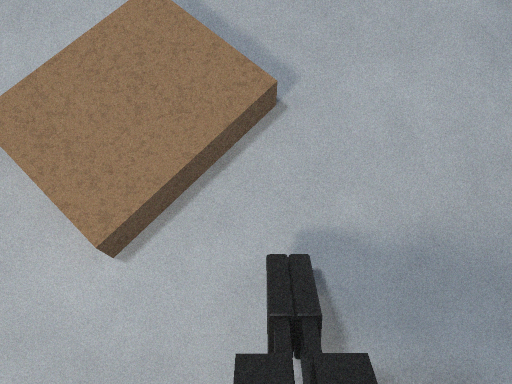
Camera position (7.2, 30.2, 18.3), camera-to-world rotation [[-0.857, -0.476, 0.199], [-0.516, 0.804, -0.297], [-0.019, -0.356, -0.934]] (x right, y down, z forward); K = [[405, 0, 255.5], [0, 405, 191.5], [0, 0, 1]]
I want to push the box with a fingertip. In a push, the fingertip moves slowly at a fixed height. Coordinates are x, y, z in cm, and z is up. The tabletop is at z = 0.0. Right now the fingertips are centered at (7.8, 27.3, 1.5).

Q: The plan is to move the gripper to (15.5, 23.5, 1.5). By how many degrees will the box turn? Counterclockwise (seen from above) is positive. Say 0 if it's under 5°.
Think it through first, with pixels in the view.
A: The push goes from (287, 273) to (185, 121).
In the view, it goes mostly up.
The center of mass is at (133, 110). Projected to the push's height, it's at (130, 105).
The push's line passes right of the center of mass.
Pushing up, right of the center of mass, turns it counterclockwise.
Answer: 10

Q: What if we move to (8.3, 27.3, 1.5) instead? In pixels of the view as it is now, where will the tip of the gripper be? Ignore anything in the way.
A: (277, 267)

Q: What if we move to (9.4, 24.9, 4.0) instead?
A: (286, 185)
